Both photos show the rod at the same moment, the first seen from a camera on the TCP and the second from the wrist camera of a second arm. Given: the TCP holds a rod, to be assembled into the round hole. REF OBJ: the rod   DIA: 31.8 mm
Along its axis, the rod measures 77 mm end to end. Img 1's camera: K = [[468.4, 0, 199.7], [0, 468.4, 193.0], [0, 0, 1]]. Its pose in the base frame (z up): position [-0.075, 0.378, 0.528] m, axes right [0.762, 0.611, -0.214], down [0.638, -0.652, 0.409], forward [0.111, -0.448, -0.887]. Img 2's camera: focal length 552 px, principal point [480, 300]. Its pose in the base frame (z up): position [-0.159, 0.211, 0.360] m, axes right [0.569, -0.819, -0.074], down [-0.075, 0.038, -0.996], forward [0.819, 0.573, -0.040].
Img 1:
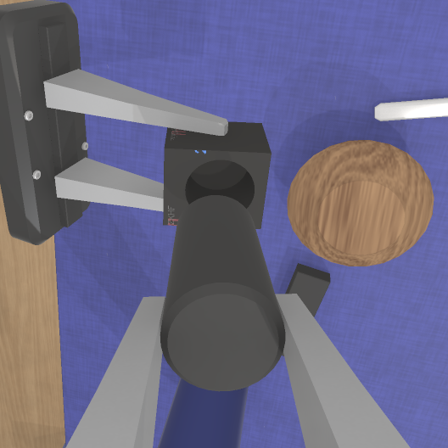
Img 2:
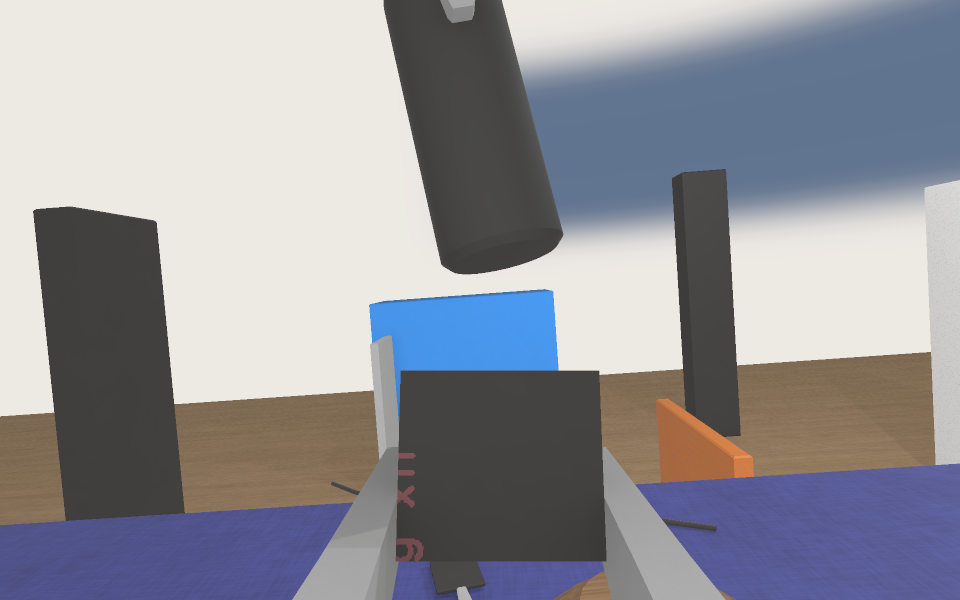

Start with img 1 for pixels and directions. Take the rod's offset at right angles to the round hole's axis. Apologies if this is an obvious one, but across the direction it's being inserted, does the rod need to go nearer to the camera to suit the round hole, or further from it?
nearer

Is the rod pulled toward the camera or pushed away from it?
pushed

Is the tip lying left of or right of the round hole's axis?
left

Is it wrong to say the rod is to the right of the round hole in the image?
Yes

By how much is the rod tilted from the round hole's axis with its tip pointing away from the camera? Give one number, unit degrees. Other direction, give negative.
13

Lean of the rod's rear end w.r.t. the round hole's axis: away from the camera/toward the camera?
toward
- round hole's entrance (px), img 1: [219, 191]
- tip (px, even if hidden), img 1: [215, 230]
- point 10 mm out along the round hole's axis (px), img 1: [220, 202]
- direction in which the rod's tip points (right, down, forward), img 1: [0.01, -0.29, 0.96]
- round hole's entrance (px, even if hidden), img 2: [496, 376]
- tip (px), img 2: [503, 257]
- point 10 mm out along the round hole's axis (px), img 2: [496, 336]
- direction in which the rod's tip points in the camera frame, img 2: [0.22, 0.96, -0.16]
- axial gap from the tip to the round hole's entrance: 29.7 mm
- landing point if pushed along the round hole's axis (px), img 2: [504, 375]
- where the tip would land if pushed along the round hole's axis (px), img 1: [213, 194]
